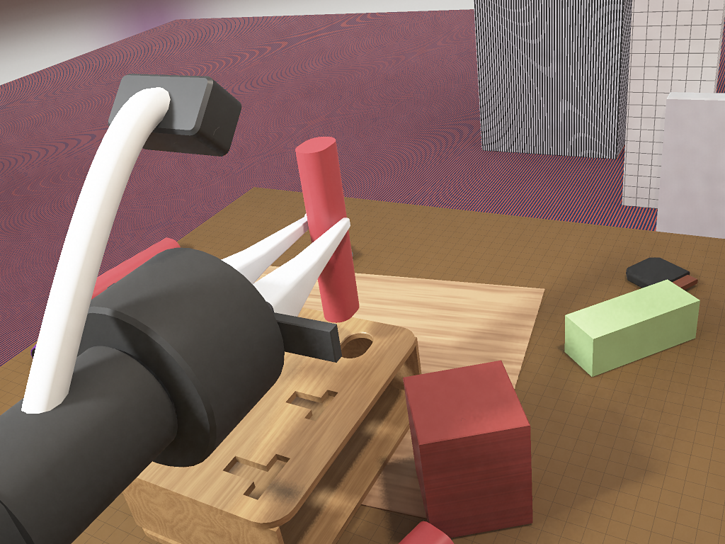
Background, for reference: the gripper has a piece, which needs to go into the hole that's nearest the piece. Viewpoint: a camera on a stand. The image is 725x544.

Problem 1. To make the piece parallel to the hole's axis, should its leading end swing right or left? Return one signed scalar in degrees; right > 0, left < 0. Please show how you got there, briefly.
Leading end at (341, 311)
50 mm back along its center line: (330, 238)
If it were straight, that would be at (328, 240)
The difference has a component of 2.0 px right
At about 1.73 px/mm, that's 2.0 / 1.73 = 1.2 mm
Its top leans asin(1.2 / 50) = 1° that way, so its leading end points left
Final answer: 1
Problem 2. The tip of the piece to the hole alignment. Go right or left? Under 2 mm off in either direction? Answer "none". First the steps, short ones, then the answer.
Leading end at (341, 311), hole at (355, 344)
Gap along the axis ≈ 24.7 mm
Pushed straight in, it lands at (347, 343)
Its miss has a component of 7.0 px left
Scale that way ≈ 1.59 px/mm
Offset = 7.0 / 1.59 = 4.4 mm
Final answer: right
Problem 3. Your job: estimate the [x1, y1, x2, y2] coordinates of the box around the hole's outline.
[337, 332, 372, 357]
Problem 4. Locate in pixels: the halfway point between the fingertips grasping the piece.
(330, 219)
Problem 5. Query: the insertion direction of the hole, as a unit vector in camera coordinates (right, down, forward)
[0.14, 0.85, 0.51]
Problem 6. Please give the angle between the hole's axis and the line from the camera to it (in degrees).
54
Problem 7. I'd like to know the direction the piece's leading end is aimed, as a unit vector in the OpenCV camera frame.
[0.12, 0.87, 0.48]
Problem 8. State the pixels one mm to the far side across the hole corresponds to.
0.9
